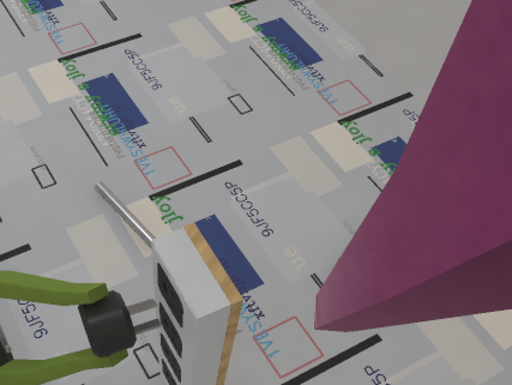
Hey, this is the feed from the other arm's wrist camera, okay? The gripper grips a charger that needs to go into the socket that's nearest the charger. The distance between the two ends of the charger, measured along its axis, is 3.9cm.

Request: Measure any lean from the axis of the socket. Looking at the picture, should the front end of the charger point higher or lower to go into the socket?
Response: higher

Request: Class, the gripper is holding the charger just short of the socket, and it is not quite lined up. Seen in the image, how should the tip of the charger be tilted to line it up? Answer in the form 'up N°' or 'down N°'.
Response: up 5°

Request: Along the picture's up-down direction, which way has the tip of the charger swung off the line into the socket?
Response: Downward

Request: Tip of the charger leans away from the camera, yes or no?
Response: No

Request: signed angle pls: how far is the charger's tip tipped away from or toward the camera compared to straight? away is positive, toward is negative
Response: -4°

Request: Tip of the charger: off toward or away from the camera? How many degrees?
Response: Toward, 4°

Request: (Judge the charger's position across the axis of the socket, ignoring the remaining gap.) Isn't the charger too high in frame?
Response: No
